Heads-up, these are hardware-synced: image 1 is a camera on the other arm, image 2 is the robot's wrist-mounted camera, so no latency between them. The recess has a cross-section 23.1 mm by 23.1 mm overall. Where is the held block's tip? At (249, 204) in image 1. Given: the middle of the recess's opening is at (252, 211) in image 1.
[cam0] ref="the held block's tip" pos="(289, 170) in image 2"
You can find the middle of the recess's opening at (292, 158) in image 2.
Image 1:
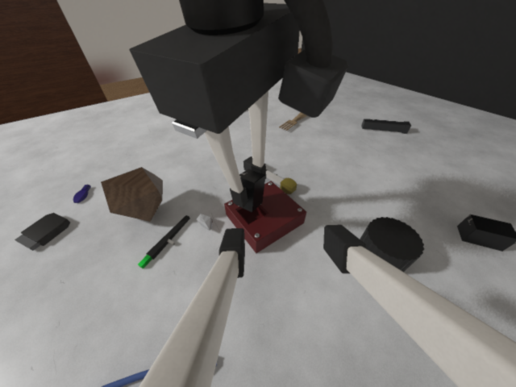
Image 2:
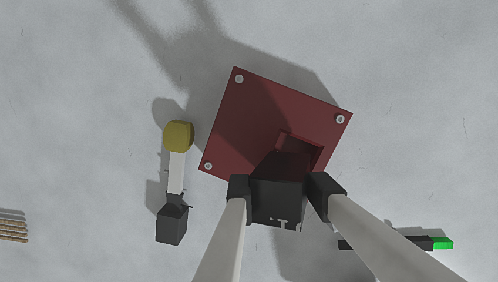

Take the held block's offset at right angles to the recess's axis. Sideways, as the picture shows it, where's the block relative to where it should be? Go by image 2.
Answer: Too far left
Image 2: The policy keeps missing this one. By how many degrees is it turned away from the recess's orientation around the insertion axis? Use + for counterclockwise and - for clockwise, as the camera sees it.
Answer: 23°
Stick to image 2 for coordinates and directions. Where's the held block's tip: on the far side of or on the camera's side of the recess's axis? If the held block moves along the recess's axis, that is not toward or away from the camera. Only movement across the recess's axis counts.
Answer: far side
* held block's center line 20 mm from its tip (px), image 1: (250, 188)
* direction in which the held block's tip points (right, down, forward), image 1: [-0.08, 0.84, 0.54]
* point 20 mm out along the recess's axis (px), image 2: (295, 171)
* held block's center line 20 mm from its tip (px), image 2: (282, 186)
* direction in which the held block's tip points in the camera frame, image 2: [0.34, -0.25, 0.91]
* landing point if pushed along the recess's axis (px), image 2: (288, 166)
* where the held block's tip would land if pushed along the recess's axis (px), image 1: (249, 208)
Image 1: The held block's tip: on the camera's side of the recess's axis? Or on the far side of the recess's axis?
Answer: far side
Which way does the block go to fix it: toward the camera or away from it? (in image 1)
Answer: Toward the camera, 4.3 mm.
